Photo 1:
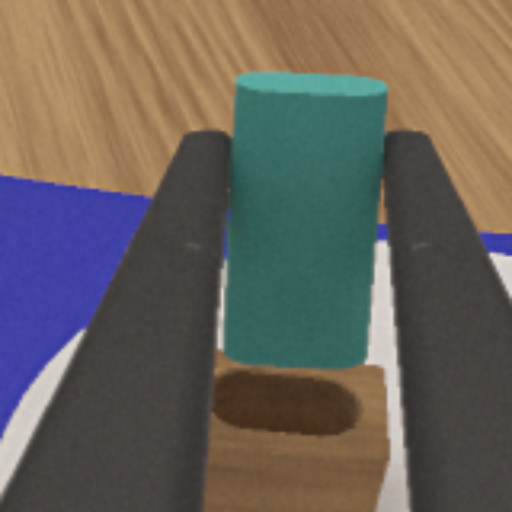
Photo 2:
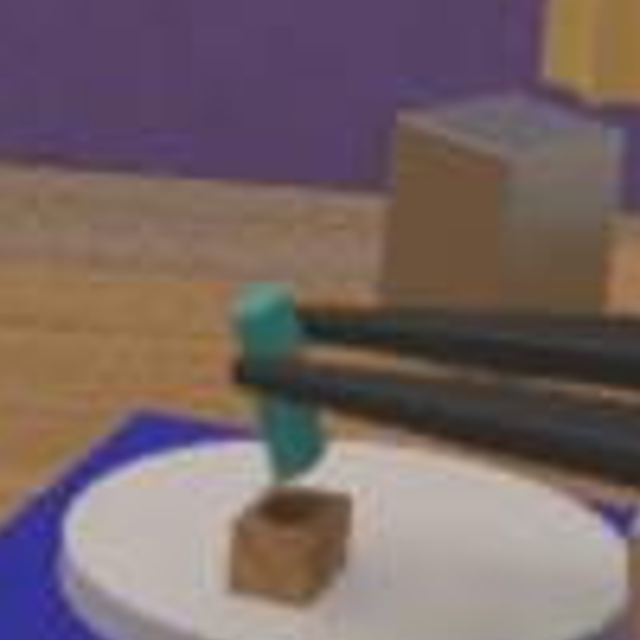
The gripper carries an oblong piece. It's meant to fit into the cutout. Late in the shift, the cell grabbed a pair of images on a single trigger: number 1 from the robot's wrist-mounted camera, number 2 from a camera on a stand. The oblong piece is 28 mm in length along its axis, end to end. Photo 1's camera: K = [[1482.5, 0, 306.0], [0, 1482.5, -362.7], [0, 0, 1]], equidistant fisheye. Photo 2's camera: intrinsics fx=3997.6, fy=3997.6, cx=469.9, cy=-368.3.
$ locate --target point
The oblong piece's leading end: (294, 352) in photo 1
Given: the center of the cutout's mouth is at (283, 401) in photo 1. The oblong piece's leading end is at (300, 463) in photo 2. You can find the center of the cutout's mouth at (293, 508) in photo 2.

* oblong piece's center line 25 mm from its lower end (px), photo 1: (310, 112)
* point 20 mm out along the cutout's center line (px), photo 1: (311, 256)
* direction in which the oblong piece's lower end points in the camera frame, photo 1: [-0.06, 1.00, -0.03]
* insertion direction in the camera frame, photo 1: [-0.14, 0.95, 0.29]
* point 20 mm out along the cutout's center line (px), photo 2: (304, 389)
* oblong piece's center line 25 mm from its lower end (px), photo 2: (263, 316)
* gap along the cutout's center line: 8 mm
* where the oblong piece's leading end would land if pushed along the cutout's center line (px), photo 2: (296, 508)
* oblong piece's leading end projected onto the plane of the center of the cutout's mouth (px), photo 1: (284, 404)
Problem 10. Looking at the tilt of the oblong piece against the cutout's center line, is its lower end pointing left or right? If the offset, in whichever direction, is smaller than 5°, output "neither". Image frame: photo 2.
right
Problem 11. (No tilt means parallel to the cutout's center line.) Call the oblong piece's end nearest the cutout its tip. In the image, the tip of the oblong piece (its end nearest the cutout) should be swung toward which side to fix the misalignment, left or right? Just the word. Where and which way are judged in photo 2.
left
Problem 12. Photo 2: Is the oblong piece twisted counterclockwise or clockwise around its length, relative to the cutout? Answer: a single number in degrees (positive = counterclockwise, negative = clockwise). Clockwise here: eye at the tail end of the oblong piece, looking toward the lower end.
0
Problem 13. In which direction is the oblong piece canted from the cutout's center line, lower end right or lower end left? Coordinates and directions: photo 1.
right
